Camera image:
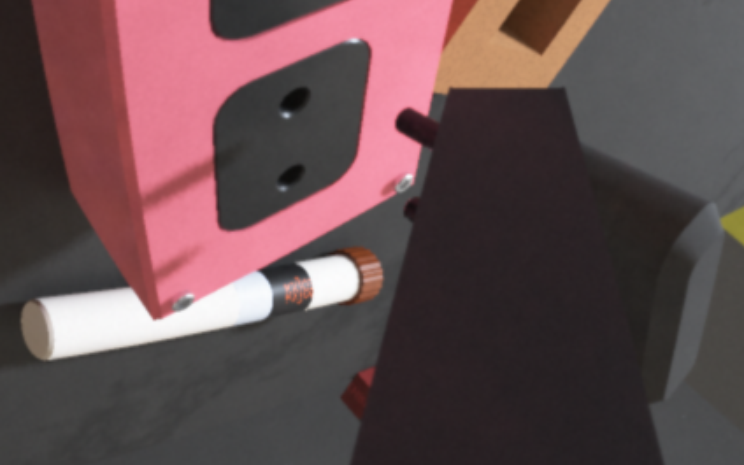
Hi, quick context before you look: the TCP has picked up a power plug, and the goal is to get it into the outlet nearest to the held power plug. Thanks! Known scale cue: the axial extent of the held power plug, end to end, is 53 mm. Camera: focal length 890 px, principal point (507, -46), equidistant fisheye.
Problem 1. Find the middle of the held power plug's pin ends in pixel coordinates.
(406, 164)
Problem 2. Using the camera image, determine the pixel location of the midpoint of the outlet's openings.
(292, 141)
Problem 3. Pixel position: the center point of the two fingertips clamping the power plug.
(507, 211)
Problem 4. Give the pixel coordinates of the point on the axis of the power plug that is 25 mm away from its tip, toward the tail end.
(527, 234)
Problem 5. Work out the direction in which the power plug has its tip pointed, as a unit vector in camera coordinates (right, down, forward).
[-0.78, -0.29, 0.56]
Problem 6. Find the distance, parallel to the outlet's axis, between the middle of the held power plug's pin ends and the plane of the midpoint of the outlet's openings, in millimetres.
14 mm
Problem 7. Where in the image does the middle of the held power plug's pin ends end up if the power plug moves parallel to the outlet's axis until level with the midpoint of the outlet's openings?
(356, 112)
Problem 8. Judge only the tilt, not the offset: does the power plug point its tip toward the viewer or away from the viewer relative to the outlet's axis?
Away
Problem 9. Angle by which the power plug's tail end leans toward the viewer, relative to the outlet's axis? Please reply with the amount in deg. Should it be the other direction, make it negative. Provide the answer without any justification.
+10
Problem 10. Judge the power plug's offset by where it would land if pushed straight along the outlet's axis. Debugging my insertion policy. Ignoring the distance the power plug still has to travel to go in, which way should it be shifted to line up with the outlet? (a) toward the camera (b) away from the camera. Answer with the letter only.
a
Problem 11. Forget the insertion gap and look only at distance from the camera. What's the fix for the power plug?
Move it toward the camera.
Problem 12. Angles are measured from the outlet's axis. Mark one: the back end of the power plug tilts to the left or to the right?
right
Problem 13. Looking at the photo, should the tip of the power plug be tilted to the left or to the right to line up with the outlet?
To the right.
